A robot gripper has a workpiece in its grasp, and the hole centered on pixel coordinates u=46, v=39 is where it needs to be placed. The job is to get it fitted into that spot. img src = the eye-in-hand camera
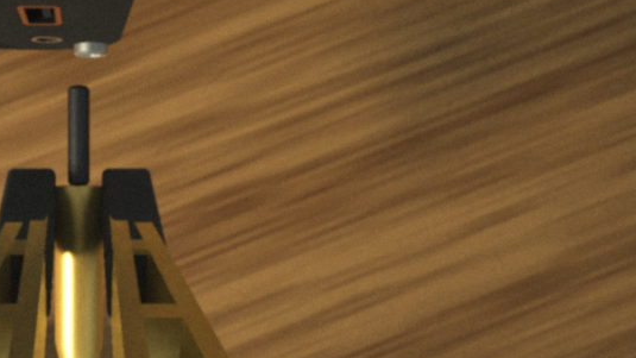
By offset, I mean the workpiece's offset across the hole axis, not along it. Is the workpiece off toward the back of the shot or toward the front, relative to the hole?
Toward the front

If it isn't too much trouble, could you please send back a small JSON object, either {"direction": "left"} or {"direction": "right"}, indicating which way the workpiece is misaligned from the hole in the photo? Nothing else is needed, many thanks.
{"direction": "right"}
